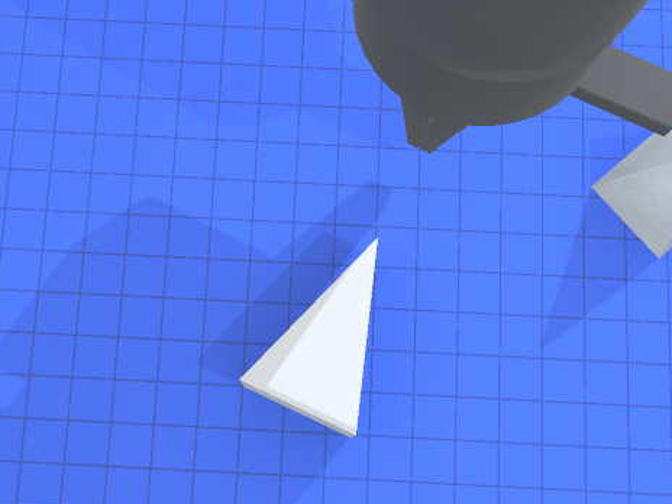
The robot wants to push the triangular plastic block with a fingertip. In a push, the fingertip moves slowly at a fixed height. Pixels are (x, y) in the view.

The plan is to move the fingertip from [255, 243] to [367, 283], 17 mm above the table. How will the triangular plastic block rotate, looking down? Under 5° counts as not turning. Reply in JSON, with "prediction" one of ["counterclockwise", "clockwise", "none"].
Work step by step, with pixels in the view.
In the view, it goes mostly right.
The center of mass is at [323, 354].
The push's line passes above the center of mass.
Pushing right, above the center of mass, turns it clockwise.
Answer: {"prediction": "clockwise"}
